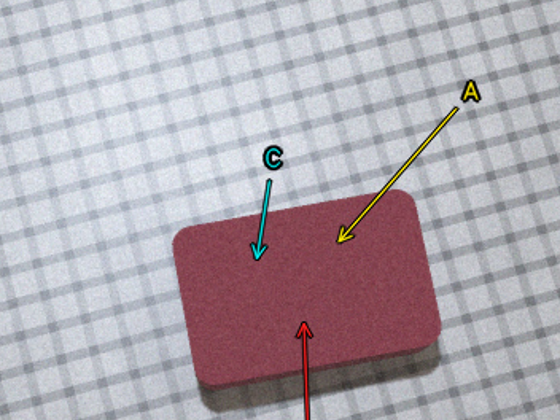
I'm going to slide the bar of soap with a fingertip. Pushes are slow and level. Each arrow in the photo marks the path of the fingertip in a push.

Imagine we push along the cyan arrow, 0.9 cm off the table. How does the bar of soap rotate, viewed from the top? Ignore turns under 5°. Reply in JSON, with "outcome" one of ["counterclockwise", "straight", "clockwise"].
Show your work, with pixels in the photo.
The push goes from (269, 181) to (257, 258).
In the photo, it goes mostly down.
The center of mass is at (303, 291).
The push's line passes left of the center of mass.
Pushing down, left of the center of mass, turns it counterclockwise.
Answer: {"outcome": "counterclockwise"}
